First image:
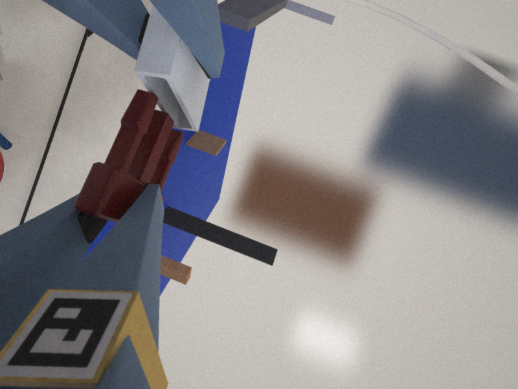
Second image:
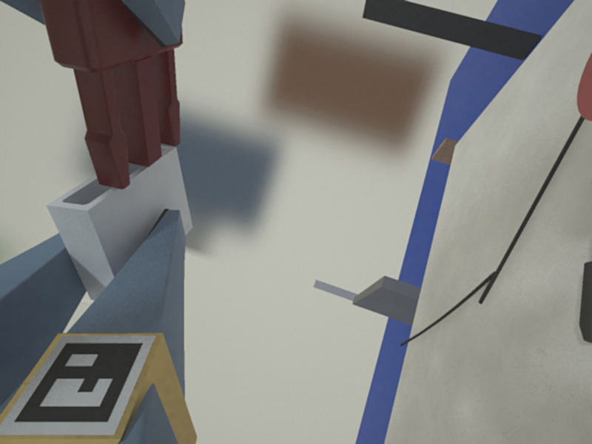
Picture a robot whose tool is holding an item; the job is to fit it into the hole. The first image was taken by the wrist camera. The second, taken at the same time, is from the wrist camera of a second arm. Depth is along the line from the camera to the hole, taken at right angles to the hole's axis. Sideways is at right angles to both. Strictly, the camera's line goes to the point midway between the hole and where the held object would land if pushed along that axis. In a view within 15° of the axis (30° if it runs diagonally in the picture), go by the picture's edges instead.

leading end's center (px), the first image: (163,114)
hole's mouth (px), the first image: (171,106)
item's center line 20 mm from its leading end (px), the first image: (144,161)
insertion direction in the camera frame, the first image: [0.16, -0.96, 0.22]
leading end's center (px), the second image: (144,160)
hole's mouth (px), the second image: (121,171)
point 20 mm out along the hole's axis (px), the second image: (98,98)
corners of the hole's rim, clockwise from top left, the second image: (59,202), (146,147), (167,148), (86,205)
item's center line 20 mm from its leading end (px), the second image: (135,89)
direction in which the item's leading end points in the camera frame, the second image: [-0.14, 0.80, 0.58]
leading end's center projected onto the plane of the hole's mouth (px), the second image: (146,165)
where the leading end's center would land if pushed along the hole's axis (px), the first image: (164,111)
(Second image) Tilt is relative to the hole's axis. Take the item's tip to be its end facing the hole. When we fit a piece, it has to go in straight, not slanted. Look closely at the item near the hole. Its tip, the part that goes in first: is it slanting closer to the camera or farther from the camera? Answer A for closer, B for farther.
B
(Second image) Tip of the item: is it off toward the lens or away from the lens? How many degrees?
Away from the lens, 5°
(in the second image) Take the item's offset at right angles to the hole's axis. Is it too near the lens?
No
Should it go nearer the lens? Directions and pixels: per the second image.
Yes
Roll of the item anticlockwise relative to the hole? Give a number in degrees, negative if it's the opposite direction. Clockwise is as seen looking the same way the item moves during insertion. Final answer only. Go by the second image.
3
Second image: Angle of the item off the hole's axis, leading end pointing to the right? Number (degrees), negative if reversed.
-6
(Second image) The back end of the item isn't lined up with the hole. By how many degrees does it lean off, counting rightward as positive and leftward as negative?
+6°
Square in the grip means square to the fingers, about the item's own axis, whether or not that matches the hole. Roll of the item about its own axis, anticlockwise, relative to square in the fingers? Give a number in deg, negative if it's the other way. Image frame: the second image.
3
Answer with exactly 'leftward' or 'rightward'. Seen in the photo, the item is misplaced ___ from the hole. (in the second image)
rightward
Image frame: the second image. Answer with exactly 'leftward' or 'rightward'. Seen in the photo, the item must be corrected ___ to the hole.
leftward
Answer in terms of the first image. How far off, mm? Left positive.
2.0 mm
